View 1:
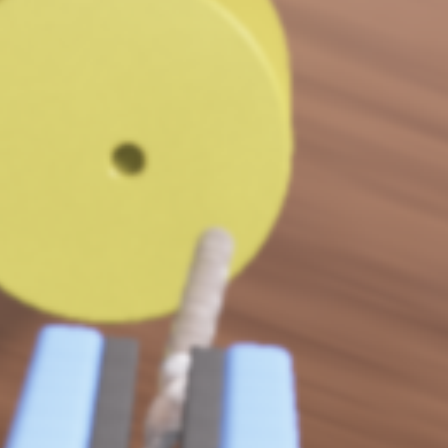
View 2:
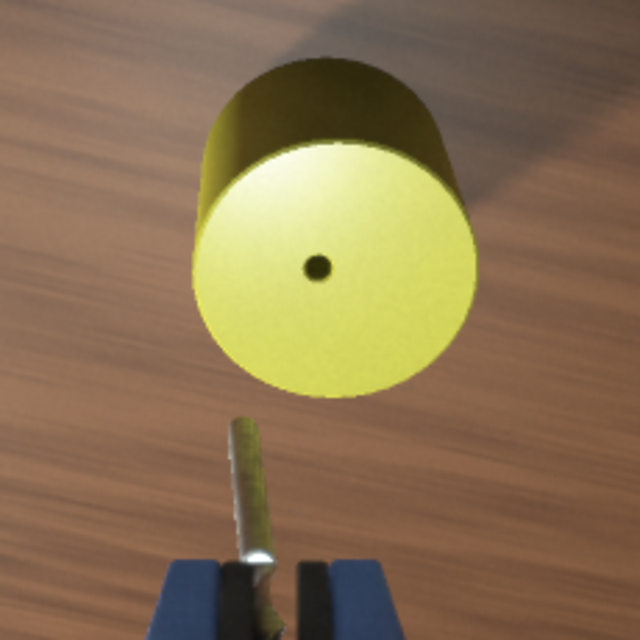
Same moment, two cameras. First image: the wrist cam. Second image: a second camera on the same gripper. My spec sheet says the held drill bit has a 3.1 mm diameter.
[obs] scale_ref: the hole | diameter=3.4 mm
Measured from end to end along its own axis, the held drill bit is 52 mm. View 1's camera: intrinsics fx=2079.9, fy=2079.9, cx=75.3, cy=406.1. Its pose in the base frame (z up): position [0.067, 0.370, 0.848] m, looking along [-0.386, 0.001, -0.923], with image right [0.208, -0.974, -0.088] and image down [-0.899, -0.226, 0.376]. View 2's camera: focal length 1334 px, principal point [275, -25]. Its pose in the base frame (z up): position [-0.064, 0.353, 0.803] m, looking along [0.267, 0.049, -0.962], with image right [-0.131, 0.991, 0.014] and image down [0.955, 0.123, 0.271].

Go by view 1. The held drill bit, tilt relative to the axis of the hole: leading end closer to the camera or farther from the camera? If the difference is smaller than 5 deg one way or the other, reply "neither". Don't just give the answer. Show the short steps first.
If it were straight, the held drill bit would be seen about 18° from end-on
It's seen about 25° from end-on
Its tail end leans 25 - 18 = 7° farther from the camera, so its leading end points closer to the camera
Answer: Closer

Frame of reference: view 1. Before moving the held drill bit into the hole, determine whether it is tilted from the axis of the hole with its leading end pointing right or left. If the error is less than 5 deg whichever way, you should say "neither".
neither

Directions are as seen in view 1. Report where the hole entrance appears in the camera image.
[127, 161]

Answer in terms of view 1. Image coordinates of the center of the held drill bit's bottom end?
[215, 243]

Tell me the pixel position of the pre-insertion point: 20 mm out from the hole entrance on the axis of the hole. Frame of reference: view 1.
[112, 222]

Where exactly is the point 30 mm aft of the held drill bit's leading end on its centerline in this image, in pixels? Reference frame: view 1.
[169, 418]

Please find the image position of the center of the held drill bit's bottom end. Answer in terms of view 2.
[242, 429]

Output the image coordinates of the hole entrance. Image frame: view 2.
[318, 268]

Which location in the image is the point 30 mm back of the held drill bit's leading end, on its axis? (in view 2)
[264, 616]

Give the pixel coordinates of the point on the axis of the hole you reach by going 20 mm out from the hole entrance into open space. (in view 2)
[326, 358]

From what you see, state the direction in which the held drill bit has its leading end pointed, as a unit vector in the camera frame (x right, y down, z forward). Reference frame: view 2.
[-0.08, -0.16, 0.98]

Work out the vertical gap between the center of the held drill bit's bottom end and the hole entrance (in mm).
29.5 mm

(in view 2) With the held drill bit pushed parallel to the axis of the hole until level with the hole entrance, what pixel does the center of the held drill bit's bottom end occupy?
[245, 284]

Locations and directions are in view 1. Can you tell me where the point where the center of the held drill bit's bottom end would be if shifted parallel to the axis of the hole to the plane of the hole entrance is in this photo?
[223, 148]
